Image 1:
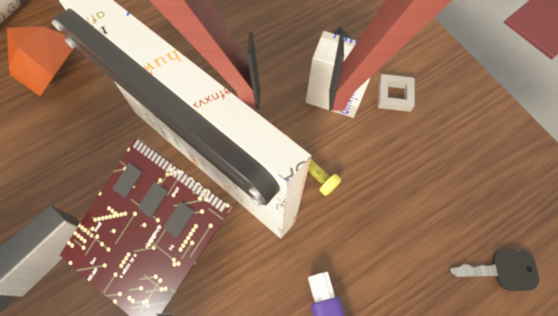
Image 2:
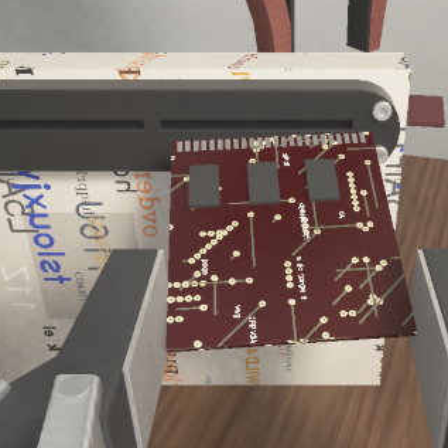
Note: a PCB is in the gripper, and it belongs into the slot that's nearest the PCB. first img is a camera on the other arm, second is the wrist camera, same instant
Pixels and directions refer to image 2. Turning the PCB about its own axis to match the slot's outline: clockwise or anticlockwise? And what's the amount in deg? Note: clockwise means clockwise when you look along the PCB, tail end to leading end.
0°
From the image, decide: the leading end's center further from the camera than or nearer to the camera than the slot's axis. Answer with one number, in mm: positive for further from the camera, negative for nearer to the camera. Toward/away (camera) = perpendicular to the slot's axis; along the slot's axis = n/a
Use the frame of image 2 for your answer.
-2.0
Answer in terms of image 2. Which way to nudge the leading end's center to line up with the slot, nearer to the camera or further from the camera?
Further
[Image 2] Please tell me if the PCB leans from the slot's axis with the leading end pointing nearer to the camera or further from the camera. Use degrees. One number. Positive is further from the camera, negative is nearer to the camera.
-19
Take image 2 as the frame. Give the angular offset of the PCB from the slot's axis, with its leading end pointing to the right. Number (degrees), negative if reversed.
-7
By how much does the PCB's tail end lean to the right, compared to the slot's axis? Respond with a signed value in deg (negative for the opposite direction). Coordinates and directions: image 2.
7
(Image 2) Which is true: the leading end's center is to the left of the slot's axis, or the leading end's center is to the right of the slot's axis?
Right
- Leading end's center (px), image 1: (182, 170)
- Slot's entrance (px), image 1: (196, 144)
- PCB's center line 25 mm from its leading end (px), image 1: (149, 222)
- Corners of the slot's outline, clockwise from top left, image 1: (153, 106), (241, 181), (242, 183), (155, 109)
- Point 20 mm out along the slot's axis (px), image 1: (161, 178)
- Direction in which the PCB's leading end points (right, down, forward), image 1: [0.55, -0.83, -0.03]
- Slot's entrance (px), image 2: (256, 125)
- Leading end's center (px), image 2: (272, 138)
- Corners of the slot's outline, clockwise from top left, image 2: (160, 120), (352, 120), (351, 130), (161, 130)
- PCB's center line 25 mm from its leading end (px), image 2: (280, 213)
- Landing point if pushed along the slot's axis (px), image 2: (273, 120)
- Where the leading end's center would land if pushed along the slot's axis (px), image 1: (204, 149)
